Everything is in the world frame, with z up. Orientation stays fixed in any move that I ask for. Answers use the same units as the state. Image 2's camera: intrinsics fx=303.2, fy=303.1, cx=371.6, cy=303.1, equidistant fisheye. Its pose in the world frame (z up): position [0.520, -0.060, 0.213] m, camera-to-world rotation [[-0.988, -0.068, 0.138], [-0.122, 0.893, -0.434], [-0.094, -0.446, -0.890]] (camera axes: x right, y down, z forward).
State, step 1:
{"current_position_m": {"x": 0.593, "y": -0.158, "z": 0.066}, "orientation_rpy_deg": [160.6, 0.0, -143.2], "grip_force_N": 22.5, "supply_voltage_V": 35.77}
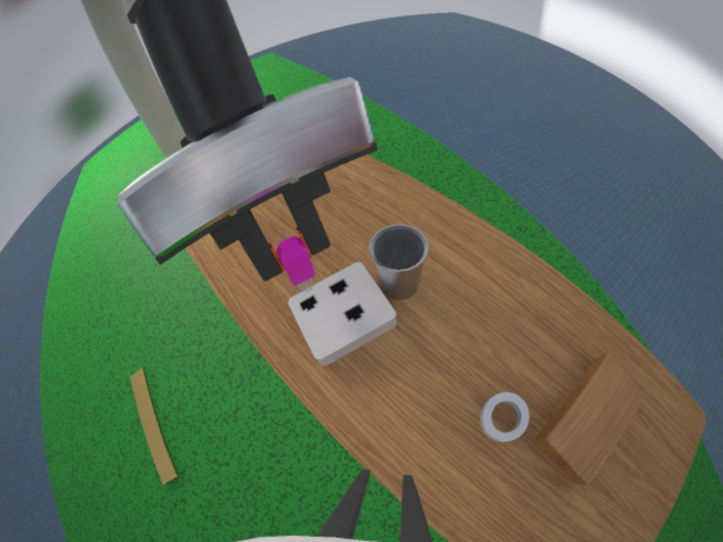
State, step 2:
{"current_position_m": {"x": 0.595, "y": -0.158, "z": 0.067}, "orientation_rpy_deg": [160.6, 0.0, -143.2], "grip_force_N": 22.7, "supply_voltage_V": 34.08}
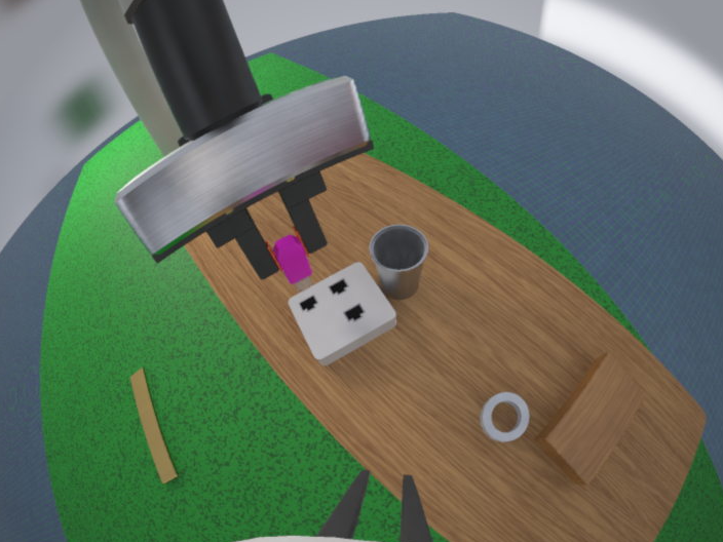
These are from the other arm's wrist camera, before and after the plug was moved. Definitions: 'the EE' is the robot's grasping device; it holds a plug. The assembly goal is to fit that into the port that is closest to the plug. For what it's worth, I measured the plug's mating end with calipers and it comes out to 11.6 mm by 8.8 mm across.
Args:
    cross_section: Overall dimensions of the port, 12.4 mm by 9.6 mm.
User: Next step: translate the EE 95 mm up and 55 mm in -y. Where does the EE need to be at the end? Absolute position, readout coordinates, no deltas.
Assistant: {"x": 0.595, "y": -0.213, "z": 0.162}
